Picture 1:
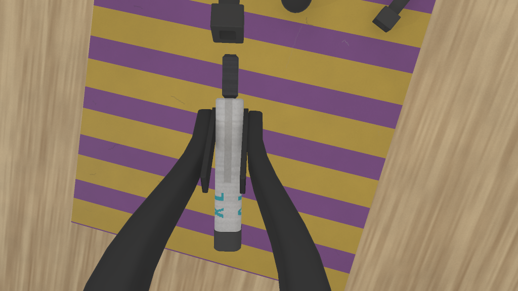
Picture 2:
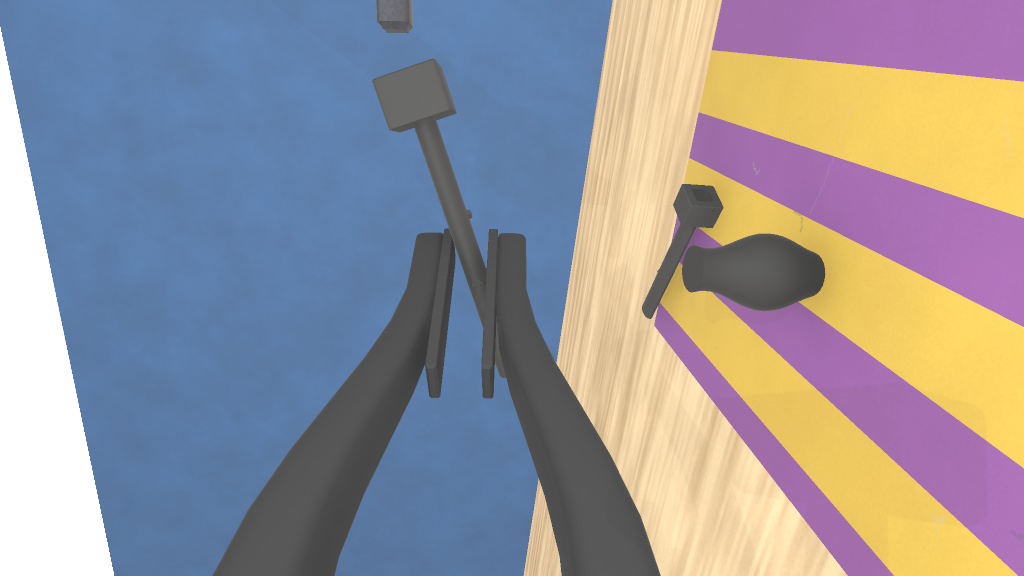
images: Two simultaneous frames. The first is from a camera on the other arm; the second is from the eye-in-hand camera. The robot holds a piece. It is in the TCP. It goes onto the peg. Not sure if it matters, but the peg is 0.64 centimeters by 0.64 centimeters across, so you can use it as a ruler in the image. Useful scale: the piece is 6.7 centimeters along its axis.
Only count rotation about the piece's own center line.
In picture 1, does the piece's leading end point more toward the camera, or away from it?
toward
